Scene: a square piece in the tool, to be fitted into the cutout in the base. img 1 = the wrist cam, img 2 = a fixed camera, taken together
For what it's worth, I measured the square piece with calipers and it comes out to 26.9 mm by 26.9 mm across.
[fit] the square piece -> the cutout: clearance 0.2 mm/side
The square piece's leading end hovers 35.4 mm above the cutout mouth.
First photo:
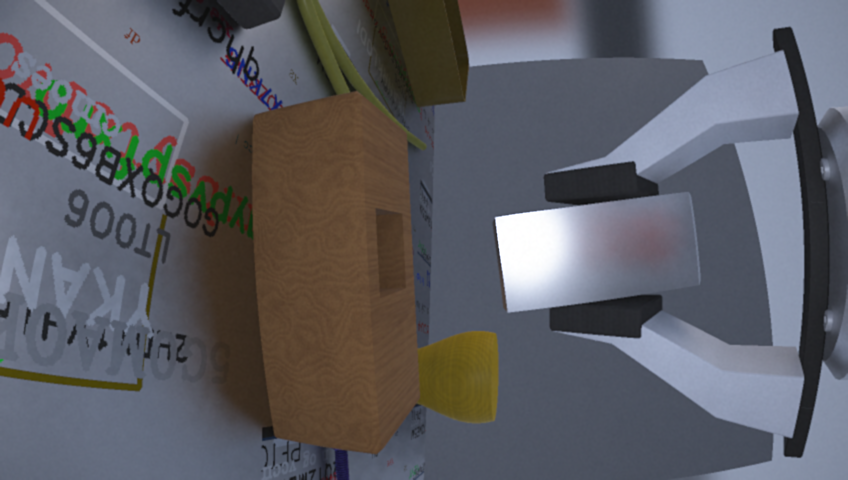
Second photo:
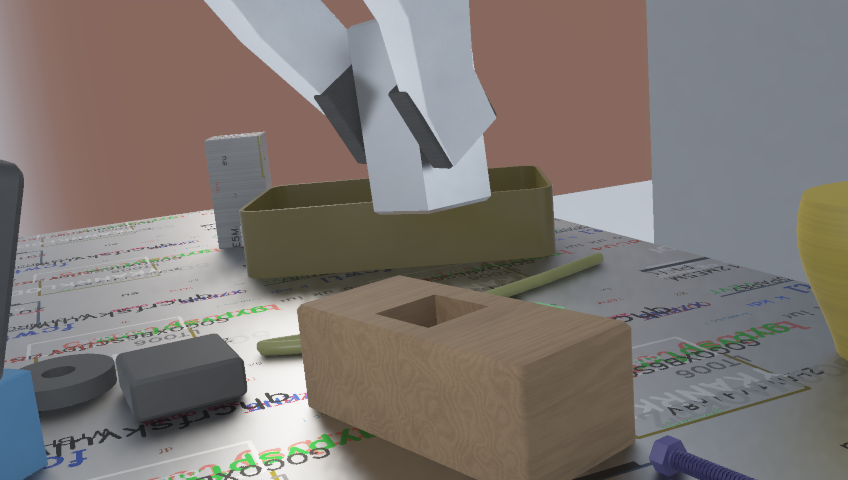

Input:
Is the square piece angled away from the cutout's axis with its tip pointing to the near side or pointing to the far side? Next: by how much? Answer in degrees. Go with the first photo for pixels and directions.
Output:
0°
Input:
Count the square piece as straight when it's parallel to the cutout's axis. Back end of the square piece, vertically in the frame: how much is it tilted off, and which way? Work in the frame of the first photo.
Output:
5°, up
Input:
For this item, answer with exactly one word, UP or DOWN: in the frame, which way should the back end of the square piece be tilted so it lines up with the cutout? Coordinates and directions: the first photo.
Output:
DOWN
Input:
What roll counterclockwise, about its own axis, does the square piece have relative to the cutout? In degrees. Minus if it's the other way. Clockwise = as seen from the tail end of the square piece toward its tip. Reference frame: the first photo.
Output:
0
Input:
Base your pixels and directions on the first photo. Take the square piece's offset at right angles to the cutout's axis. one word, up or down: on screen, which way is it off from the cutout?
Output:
down
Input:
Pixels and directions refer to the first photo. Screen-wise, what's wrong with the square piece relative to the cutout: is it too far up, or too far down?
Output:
It's too far down on the screen.
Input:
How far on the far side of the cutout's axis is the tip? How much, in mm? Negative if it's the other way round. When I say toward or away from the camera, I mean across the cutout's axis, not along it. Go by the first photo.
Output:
0.1
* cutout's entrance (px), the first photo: (392, 251)
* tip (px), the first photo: (500, 263)
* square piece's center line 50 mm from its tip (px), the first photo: (653, 242)
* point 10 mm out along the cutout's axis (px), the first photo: (421, 250)
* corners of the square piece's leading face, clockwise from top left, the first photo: (492, 222), (497, 225), (506, 296), (503, 308)
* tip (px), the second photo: (432, 207)
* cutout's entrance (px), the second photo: (431, 310)
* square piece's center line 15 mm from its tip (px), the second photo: (426, 161)
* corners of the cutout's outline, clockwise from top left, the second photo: (374, 313), (434, 294), (489, 306), (428, 327)
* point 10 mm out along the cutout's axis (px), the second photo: (429, 281)
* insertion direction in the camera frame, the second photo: [0.09, 0.97, 0.21]
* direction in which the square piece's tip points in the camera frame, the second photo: [0.14, 0.98, 0.14]
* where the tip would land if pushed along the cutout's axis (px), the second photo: (441, 312)
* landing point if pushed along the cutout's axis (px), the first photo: (392, 267)
